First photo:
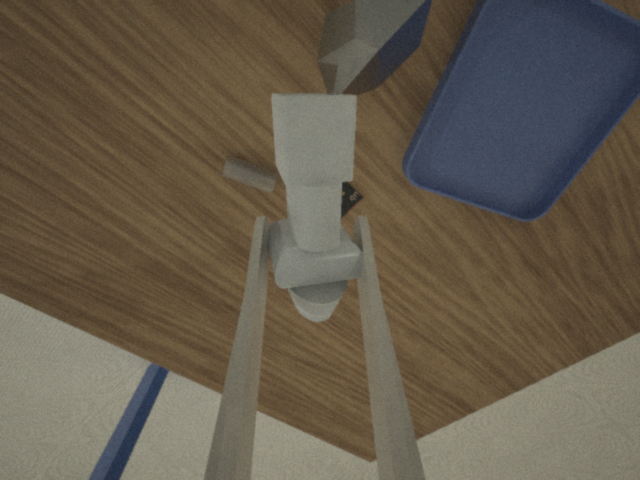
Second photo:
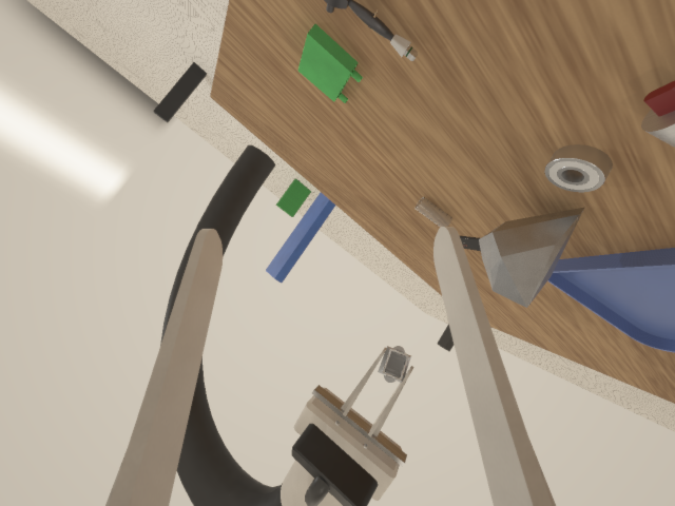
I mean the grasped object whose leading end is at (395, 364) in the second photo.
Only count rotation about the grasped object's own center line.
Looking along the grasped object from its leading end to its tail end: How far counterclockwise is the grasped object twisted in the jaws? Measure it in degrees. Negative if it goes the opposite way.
+12
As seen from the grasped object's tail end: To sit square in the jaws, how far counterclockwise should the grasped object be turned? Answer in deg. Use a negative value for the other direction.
+12
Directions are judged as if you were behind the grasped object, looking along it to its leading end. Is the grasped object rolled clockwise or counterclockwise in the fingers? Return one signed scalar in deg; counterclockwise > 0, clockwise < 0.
-12
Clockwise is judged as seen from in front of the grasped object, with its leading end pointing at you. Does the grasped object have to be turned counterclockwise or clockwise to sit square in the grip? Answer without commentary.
clockwise
